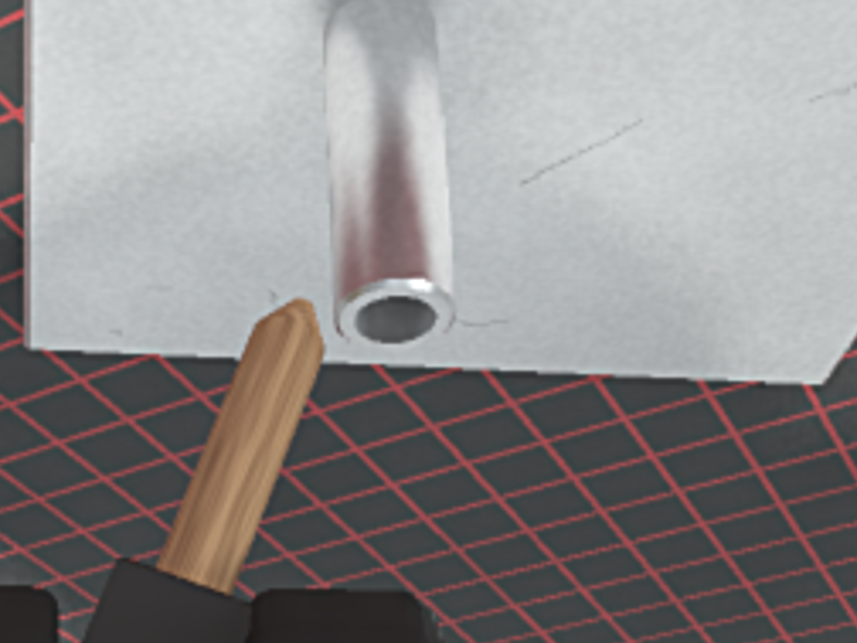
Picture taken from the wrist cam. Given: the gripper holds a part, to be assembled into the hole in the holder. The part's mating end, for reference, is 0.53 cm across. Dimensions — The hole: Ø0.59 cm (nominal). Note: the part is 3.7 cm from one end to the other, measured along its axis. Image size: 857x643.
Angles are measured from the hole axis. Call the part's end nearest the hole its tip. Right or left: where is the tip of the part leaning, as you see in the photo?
right
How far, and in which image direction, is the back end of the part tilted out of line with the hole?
19.3° to the left
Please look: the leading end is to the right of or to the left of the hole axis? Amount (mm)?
left, 6 mm
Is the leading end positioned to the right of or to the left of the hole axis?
left
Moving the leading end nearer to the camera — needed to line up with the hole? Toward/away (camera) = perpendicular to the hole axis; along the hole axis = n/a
no
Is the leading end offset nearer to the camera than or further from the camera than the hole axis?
nearer
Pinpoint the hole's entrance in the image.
[395, 320]
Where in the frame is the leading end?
[303, 305]
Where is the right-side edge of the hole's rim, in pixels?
[436, 317]
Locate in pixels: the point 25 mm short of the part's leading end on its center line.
[184, 604]
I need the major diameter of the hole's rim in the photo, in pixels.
82 px
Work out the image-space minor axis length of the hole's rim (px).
47 px
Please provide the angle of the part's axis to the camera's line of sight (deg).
55.5°
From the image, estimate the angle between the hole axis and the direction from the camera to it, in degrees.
55.3°
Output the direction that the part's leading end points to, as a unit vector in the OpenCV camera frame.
[0.34, -0.85, 0.39]
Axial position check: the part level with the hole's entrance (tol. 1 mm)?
yes
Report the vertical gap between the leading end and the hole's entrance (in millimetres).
0 mm
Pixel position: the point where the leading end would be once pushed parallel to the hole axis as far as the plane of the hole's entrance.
[302, 300]
